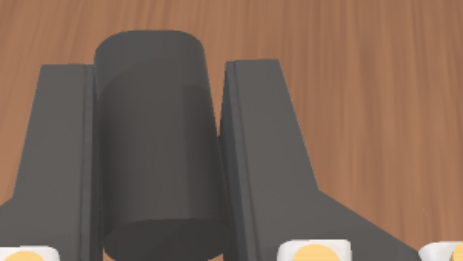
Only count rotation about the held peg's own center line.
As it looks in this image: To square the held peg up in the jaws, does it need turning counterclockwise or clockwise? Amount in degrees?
4 degrees counterclockwise
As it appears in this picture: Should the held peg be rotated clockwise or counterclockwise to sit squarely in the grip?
Counterclockwise
